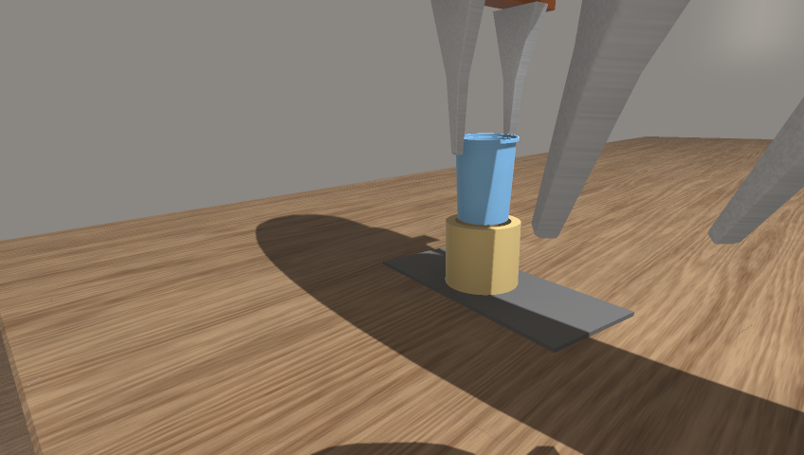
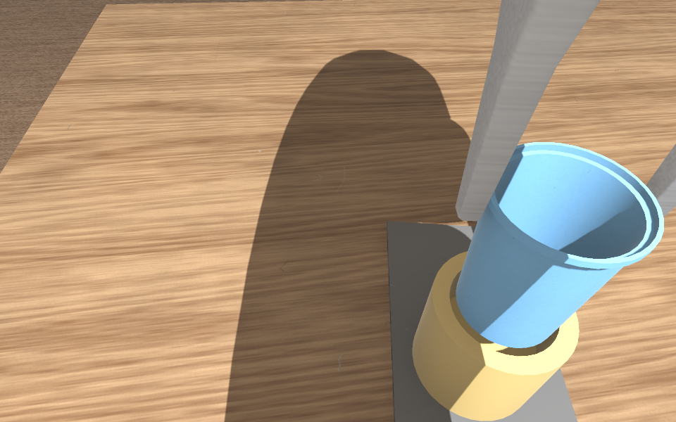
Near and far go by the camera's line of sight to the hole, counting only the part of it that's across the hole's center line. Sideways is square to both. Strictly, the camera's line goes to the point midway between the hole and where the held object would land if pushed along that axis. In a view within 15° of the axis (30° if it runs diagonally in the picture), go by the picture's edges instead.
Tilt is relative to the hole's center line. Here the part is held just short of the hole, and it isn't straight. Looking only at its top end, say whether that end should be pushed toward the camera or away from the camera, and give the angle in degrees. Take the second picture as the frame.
Away from the camera, 3°
